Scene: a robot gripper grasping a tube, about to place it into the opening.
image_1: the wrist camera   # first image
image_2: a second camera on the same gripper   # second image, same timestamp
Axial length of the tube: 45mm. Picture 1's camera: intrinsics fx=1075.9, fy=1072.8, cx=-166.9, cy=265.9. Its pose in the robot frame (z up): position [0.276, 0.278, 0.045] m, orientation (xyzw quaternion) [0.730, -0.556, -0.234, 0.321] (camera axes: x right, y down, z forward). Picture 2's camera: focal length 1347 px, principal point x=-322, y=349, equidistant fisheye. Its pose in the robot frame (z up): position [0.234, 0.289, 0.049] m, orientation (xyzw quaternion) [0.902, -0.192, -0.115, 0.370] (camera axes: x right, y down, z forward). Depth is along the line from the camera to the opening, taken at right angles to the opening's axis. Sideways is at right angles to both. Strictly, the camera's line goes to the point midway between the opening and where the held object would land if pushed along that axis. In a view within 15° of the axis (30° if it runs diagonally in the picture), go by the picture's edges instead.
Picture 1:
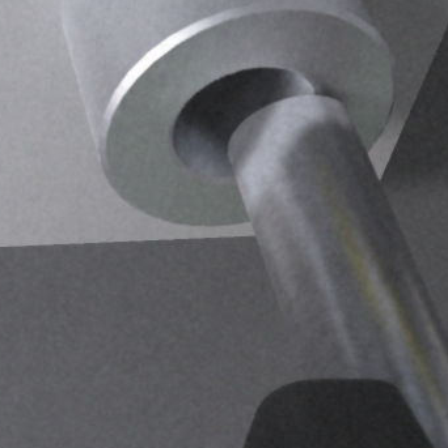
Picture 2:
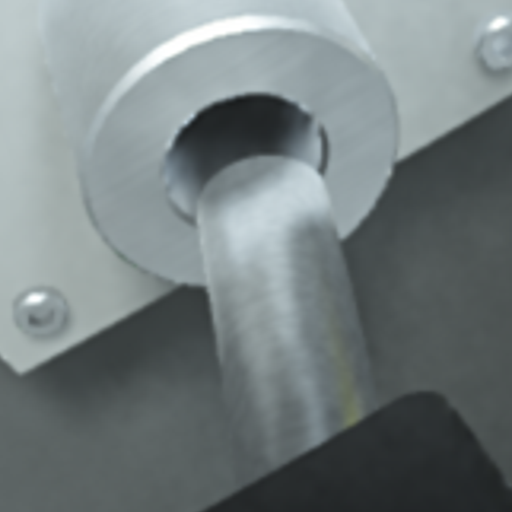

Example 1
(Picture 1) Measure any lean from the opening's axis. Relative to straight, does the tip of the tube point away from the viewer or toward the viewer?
toward
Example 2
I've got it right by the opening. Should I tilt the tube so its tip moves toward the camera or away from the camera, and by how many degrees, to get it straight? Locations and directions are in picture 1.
Tip away from the camera, 6.2°
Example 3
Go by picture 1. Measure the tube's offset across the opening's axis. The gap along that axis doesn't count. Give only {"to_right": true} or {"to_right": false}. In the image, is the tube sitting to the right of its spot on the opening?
{"to_right": true}
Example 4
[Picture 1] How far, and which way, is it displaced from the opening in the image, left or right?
2 mm right
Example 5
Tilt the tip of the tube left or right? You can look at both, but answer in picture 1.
Left
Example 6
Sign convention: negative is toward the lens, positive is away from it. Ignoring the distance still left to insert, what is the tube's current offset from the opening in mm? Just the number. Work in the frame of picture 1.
2
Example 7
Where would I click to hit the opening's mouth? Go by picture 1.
x=245, y=128
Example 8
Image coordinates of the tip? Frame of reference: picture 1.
x=288, y=137
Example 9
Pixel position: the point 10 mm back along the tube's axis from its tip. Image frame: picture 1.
x=335, y=258
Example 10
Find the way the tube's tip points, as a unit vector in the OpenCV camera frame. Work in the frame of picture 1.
[-0.03, -0.80, 0.59]
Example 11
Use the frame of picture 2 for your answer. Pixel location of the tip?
x=262, y=206
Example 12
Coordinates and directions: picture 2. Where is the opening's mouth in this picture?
x=245, y=165
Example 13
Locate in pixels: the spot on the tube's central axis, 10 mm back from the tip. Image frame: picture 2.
x=289, y=340
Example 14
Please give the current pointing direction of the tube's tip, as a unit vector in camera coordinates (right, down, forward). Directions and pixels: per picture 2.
[0.14, -0.77, 0.63]
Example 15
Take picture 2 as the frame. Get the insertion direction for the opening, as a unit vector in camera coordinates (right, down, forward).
[0.07, -0.71, 0.70]
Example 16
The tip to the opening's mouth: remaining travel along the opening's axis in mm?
1 mm
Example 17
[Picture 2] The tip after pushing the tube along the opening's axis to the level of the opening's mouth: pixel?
x=259, y=199
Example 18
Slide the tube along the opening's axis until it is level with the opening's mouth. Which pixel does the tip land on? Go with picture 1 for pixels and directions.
x=285, y=131
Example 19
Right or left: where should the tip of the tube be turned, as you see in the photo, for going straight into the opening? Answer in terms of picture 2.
left
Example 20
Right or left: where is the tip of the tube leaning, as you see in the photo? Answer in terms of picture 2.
right
